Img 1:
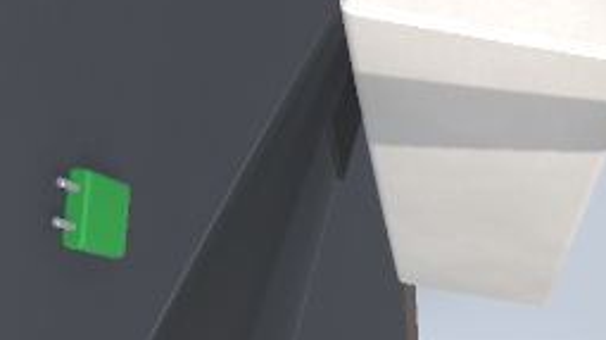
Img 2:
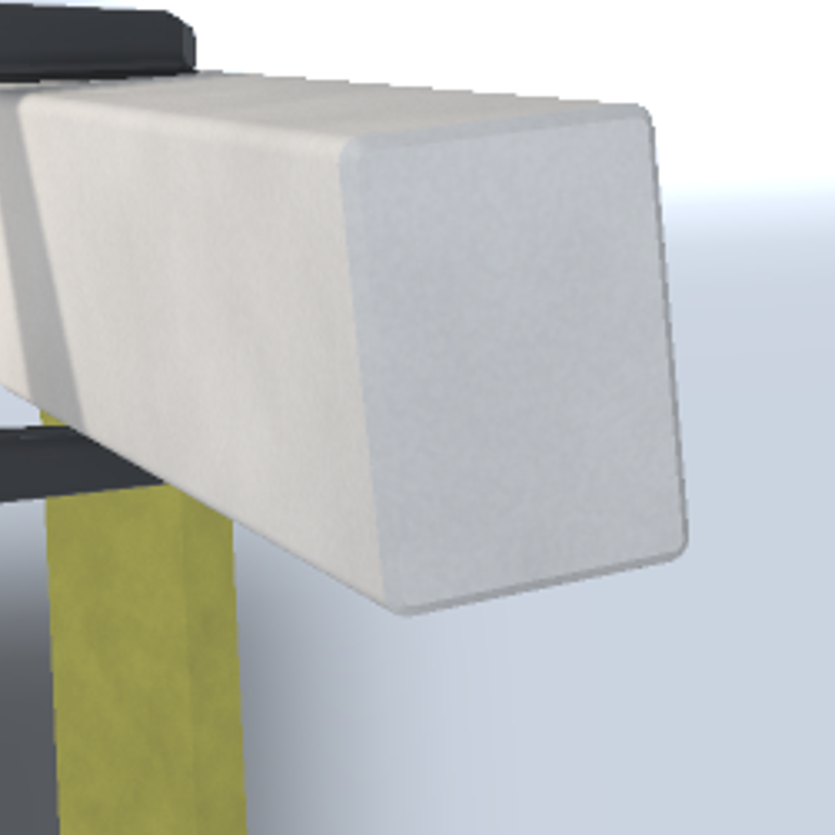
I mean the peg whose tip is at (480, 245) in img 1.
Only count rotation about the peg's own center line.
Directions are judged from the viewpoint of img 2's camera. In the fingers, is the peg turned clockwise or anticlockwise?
anticlockwise
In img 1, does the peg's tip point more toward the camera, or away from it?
away
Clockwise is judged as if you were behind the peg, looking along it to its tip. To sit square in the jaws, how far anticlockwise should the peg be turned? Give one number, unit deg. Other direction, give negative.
+7
